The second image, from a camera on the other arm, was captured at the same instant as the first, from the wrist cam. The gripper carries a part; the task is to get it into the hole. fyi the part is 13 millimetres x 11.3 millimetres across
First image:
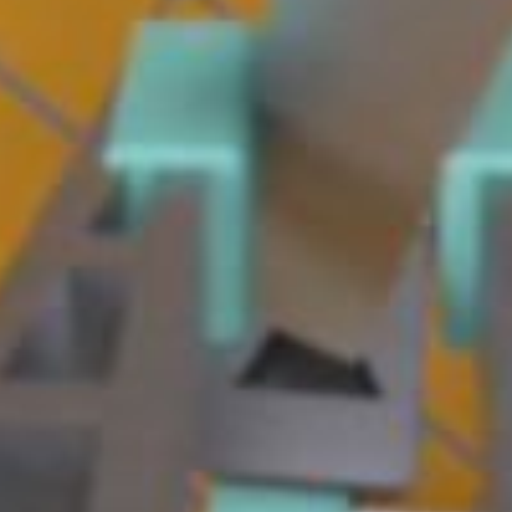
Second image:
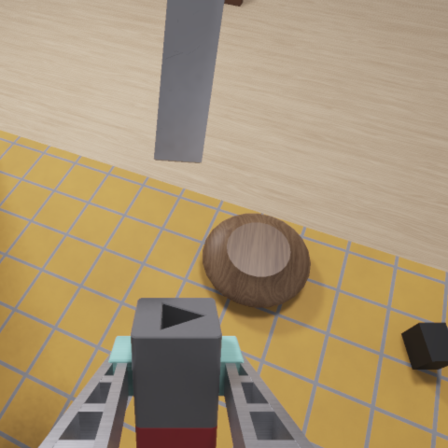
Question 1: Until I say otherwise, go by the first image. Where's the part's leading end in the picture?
(302,291)
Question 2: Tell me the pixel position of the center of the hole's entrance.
(311,346)
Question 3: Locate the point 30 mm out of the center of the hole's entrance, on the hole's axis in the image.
(308,313)
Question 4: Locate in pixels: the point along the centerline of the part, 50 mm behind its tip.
(360,110)
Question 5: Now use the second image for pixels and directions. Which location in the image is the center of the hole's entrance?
(176,315)
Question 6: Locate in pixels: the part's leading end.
(175,159)
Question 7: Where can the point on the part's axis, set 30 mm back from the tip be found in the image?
(188,32)
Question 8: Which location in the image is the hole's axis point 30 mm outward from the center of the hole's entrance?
(176,225)
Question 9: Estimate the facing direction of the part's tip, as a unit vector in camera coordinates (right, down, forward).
[-0.11, 0.90, 0.43]
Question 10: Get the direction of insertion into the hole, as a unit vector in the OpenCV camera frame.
[0.00, 0.93, 0.36]
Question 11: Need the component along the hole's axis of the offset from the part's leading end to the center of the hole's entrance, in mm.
48.8 mm
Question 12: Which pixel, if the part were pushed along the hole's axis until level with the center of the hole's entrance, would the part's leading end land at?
(175,314)
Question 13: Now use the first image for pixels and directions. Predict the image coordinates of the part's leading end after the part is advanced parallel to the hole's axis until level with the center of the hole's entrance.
(309,349)
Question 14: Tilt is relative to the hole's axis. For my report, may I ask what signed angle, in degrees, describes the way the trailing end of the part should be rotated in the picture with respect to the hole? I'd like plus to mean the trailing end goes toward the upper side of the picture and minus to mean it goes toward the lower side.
-6°
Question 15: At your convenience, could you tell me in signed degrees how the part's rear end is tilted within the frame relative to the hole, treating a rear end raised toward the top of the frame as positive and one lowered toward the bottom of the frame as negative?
+6°
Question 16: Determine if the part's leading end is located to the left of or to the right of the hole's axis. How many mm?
Left, 0.3 mm
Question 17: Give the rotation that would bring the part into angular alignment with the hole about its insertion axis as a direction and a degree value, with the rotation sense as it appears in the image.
anticlockwise 18 deg
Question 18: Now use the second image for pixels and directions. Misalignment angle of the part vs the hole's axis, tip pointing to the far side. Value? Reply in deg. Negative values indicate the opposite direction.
5
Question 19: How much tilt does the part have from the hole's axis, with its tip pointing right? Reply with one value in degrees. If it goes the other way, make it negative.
-6
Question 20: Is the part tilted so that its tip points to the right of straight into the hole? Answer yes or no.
no
